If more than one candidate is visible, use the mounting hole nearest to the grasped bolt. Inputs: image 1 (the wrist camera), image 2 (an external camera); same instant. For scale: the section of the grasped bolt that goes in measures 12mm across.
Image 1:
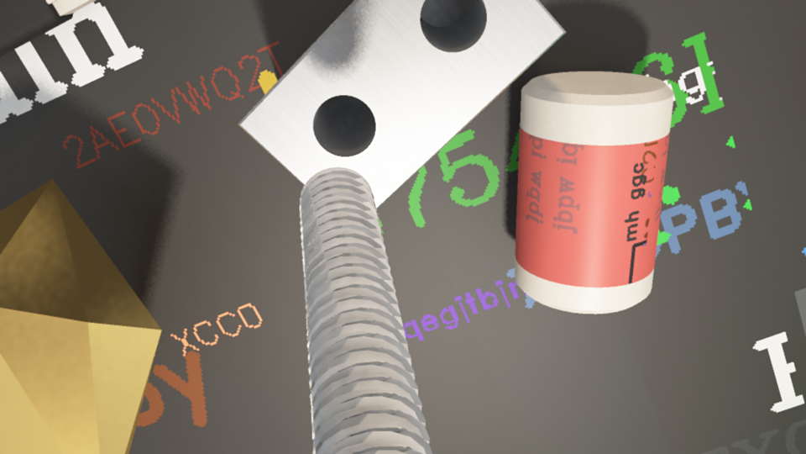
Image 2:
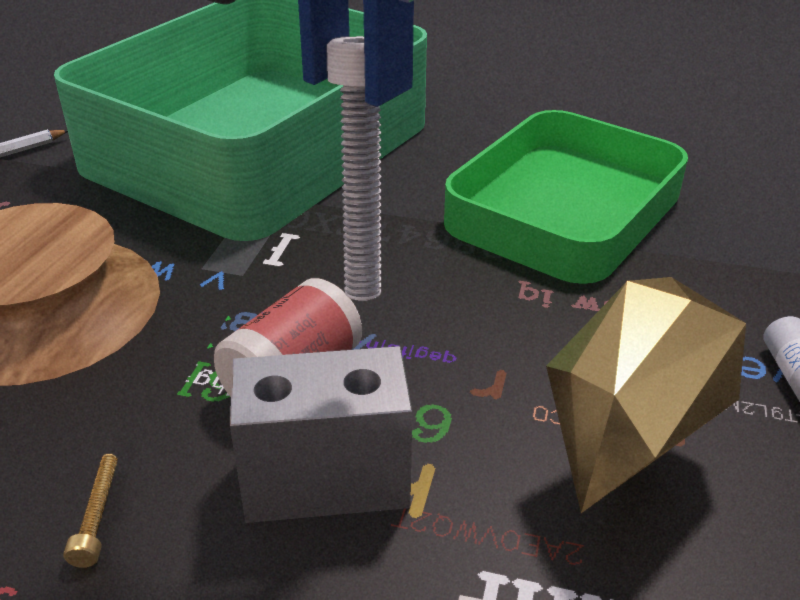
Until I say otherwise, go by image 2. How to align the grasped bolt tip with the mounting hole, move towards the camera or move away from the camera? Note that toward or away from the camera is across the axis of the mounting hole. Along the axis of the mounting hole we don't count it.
towards

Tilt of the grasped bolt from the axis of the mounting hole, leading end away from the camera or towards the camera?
towards

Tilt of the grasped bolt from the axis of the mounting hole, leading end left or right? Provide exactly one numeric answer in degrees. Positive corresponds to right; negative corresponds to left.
-1
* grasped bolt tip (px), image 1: (336, 198)
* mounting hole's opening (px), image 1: (344, 126)
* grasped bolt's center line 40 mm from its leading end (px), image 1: (361, 373)
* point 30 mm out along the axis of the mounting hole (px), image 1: (330, 169)
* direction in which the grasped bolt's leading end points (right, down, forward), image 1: [-0.15, -0.53, 0.83]
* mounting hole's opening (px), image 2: (362, 381)
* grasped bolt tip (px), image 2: (362, 293)
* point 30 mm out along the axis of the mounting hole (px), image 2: (360, 313)
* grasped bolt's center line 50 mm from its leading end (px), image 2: (360, 139)
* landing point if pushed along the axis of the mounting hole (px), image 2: (364, 375)
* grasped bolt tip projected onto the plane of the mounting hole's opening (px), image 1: (351, 141)
